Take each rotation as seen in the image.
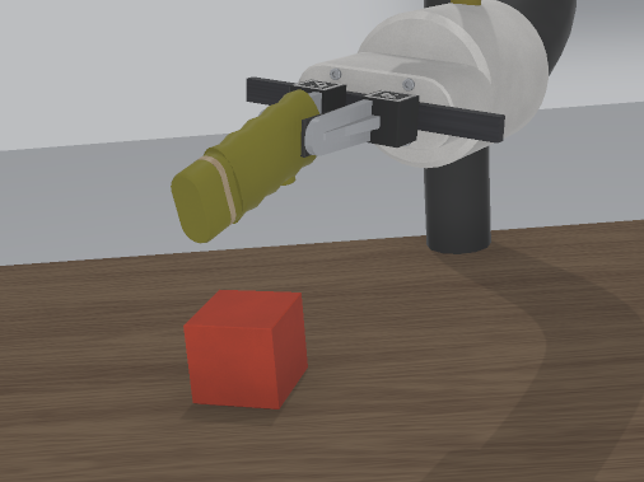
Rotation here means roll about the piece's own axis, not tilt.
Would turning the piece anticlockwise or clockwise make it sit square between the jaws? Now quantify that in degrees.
Clockwise, 7 degrees
